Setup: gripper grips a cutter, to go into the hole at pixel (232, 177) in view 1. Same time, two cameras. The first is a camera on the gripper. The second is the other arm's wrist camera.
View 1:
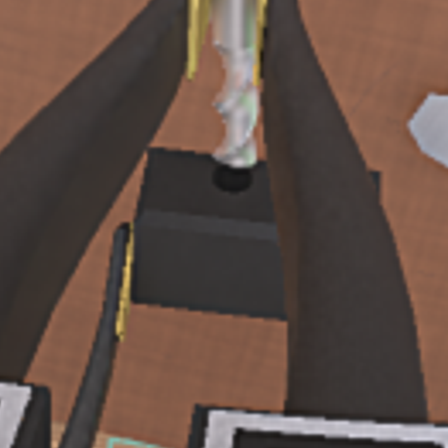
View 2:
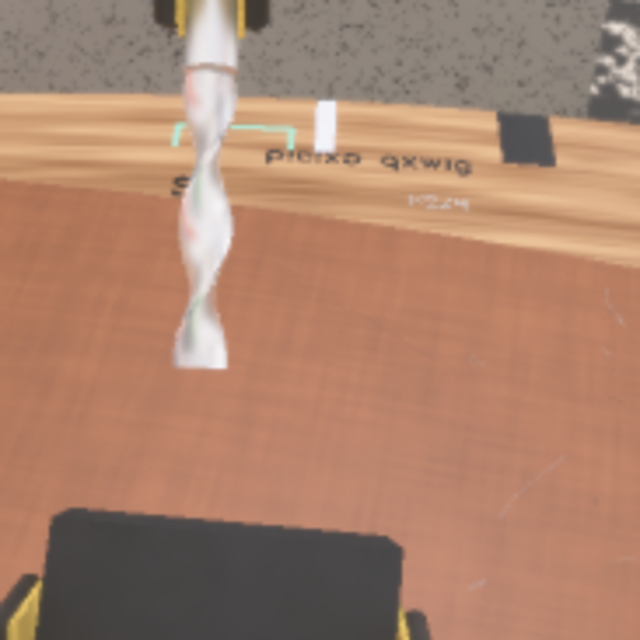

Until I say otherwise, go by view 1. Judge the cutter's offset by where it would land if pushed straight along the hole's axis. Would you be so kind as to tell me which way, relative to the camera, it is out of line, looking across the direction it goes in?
Toward the camera
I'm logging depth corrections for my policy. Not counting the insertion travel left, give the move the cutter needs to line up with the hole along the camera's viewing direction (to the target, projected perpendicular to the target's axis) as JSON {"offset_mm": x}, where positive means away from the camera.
{"offset_mm": 15.0}
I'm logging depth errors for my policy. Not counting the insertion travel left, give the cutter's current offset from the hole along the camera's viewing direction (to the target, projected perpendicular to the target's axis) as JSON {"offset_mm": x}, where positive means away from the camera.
{"offset_mm": -15.0}
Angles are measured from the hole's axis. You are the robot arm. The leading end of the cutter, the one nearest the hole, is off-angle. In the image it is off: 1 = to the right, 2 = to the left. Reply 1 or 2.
1
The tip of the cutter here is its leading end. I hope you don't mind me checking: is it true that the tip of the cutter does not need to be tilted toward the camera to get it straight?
No
